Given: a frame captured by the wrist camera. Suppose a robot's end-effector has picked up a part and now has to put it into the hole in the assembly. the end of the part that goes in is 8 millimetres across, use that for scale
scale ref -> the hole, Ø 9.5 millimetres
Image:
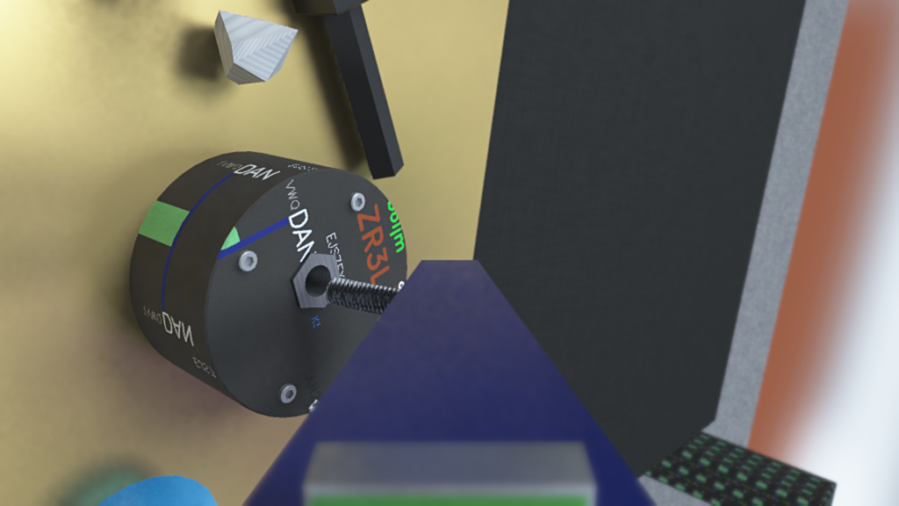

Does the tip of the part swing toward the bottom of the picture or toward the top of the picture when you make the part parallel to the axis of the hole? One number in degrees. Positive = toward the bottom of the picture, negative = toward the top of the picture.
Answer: -8
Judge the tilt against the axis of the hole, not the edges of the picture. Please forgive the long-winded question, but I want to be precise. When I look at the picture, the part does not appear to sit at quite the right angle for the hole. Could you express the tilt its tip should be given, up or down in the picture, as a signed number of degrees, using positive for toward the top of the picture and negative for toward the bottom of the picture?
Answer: +8°
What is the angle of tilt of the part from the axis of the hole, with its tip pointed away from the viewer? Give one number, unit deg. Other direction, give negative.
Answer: -17
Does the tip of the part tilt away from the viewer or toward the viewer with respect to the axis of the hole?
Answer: Toward
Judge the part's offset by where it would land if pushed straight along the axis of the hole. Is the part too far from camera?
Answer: No
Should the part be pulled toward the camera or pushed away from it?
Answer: pushed
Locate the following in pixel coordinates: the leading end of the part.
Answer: (332, 290)
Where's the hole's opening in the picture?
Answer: (318, 281)
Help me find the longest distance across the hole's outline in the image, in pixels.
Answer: 33 px
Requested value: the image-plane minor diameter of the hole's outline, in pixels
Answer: 24 px
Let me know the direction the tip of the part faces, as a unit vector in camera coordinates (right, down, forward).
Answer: [-0.93, -0.16, 0.34]
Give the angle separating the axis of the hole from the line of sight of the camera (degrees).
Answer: 43°
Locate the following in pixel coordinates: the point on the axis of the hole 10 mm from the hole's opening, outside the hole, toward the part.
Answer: (341, 289)
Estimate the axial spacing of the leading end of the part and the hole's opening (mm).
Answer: 8.7 mm
